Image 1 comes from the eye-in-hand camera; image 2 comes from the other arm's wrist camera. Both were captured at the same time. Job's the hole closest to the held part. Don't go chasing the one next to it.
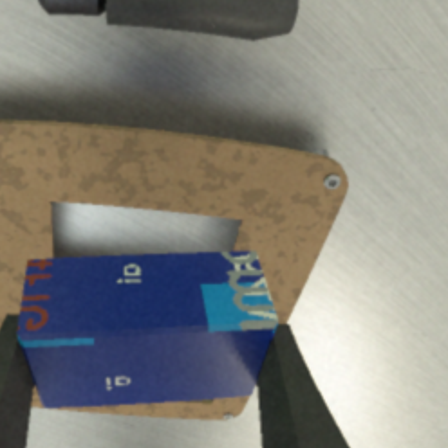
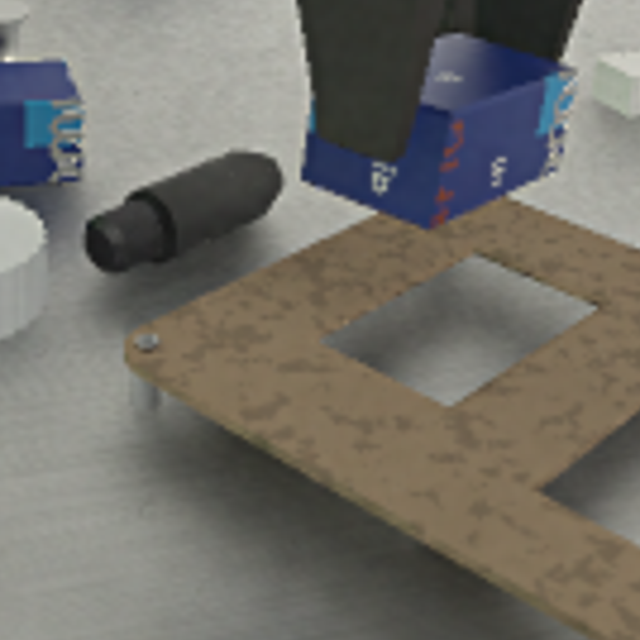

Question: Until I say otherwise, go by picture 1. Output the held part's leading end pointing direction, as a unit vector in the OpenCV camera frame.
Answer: [-0.12, -0.76, 0.64]
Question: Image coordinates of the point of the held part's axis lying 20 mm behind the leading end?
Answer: (149, 370)
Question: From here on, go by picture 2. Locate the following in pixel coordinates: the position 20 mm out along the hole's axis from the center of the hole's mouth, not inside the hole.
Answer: (476, 218)
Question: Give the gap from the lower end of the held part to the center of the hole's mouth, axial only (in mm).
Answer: 24.3 mm
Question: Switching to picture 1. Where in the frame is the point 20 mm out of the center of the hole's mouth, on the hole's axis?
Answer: (138, 309)
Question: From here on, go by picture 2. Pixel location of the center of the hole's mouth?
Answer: (463, 316)
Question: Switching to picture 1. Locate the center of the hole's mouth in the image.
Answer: (141, 254)
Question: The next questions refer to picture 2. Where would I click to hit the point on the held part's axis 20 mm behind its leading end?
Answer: (453, 72)
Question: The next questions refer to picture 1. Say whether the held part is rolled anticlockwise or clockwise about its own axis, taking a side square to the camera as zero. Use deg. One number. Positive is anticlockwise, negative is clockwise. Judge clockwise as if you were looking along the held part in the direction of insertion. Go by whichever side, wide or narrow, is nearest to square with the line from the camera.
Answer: -3
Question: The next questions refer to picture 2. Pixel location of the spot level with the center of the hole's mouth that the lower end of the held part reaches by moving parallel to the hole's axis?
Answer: (420, 295)
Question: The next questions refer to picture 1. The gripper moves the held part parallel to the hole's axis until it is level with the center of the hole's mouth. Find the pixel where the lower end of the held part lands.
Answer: (146, 226)
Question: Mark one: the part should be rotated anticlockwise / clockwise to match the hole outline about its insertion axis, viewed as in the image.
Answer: clockwise
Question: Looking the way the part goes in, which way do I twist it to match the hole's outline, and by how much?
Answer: Clockwise, 5°
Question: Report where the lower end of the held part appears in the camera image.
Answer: (142, 294)
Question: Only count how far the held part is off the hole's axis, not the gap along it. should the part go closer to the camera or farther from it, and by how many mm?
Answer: farther from the camera, 9.9 mm
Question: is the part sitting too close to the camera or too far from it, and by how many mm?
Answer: too close to the camera, 9.9 mm
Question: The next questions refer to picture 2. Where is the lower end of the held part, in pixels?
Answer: (434, 178)
